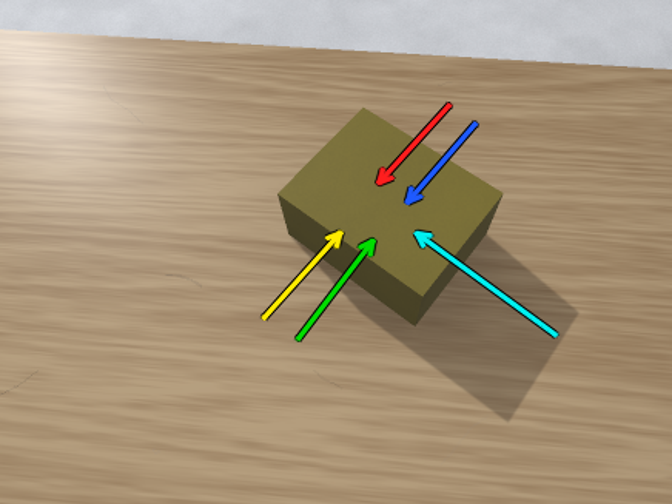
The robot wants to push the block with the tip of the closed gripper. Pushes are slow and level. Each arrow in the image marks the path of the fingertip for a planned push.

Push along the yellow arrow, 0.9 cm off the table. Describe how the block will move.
It slides, and turns clockwise by about 15° (seen from above).
